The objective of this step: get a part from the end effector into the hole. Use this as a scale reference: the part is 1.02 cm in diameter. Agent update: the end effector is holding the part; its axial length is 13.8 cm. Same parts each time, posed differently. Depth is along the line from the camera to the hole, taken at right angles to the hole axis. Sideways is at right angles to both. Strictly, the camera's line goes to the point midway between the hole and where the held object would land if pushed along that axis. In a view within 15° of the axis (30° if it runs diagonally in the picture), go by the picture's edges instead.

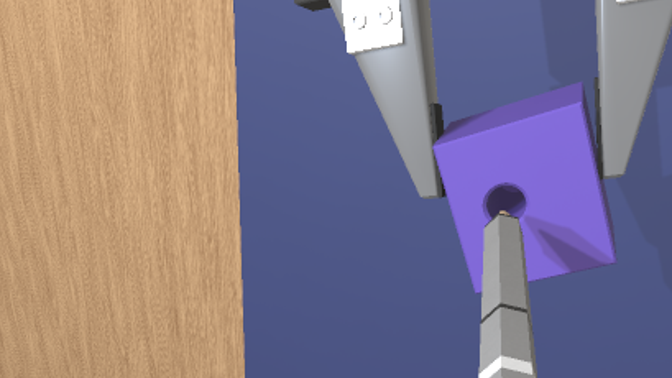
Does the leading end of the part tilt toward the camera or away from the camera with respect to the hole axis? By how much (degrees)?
away, 2°

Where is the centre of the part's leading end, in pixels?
[502, 211]

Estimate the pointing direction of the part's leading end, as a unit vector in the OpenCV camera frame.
[0.18, -0.46, 0.87]

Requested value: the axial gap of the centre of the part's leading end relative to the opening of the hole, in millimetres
12 mm

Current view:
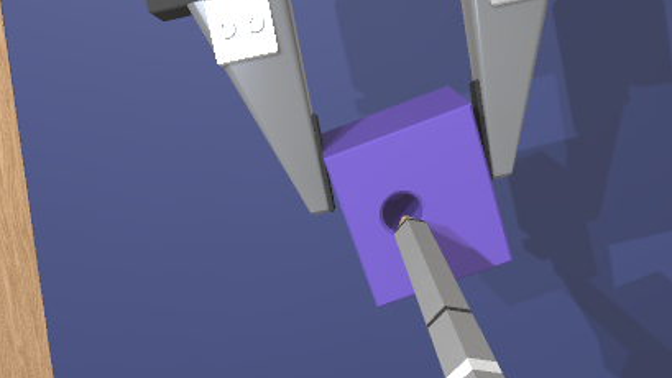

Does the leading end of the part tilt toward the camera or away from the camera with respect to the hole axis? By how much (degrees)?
0°

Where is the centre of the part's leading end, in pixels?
[404, 216]

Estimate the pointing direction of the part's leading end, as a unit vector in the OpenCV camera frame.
[-0.04, -0.45, 0.89]

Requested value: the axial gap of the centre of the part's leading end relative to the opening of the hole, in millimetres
3 mm
